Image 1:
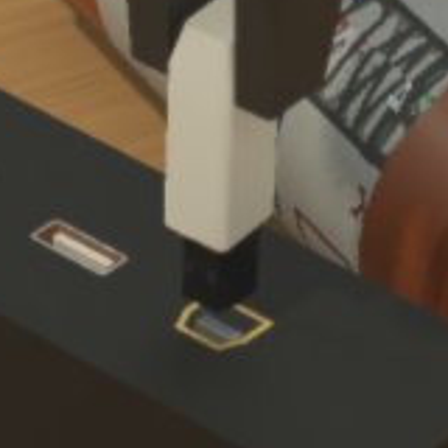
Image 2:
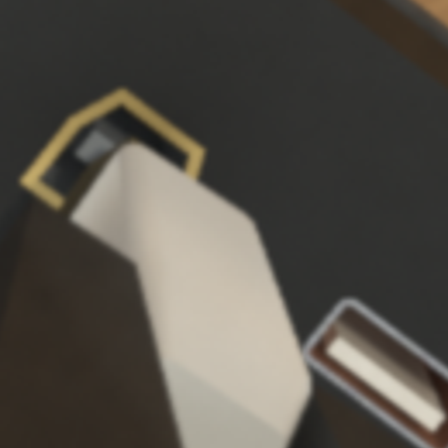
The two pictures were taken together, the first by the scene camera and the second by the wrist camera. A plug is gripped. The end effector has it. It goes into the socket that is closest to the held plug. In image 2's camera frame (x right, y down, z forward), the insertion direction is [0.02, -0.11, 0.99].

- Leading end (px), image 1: [215, 292]
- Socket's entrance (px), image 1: [219, 322]
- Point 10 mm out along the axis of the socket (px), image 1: [224, 261]
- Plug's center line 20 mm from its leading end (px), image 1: [220, 170]
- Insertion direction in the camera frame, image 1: [-0.04, 0.81, 0.59]
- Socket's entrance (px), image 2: [121, 172]
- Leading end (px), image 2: [133, 202]
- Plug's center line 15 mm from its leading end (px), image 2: [143, 271]
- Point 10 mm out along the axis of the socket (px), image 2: [121, 218]
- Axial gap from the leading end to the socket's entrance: 4 mm
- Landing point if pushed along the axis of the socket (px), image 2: [132, 183]
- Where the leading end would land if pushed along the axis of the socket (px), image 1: [213, 319]
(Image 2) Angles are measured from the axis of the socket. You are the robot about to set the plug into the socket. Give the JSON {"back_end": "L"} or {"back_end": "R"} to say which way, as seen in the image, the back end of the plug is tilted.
{"back_end": "R"}
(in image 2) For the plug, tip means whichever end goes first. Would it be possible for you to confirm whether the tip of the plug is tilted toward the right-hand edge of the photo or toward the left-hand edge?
It is tilted toward the left-hand edge.
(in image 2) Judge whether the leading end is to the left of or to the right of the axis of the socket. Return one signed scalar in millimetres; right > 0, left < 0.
1
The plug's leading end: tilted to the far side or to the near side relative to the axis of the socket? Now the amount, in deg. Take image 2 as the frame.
2° to the far side
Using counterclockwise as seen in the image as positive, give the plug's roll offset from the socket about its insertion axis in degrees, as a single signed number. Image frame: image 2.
3
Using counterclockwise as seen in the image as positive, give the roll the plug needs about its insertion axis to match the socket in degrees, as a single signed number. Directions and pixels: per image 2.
-3
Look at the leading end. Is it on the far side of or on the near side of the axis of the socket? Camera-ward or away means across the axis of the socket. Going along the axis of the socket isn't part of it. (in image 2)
Far side
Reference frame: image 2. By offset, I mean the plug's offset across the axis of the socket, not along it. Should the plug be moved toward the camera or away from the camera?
toward the camera
